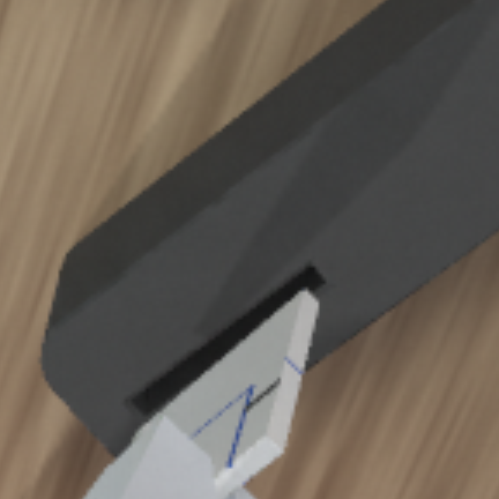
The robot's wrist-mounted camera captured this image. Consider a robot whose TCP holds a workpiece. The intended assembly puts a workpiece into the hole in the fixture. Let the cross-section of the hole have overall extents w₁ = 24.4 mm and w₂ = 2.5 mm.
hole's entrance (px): (226, 344)
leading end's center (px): (225, 368)
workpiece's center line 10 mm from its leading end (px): (211, 412)
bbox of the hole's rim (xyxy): [129, 266, 326, 419]
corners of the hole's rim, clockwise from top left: (129, 402), (312, 266), (326, 284), (144, 419)
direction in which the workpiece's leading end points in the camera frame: [0.14, -0.47, 0.87]
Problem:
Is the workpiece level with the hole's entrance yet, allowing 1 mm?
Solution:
no
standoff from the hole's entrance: 8 mm
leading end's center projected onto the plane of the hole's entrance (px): (225, 339)
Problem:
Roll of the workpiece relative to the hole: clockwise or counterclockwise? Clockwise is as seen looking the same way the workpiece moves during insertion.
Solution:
counterclockwise
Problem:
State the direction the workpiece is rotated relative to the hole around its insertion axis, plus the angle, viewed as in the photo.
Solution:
counterclockwise, 6°
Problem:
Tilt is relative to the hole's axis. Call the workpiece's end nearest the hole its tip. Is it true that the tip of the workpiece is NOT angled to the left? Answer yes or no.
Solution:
yes
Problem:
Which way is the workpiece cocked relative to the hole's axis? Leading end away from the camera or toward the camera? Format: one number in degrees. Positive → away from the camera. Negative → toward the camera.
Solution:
-3
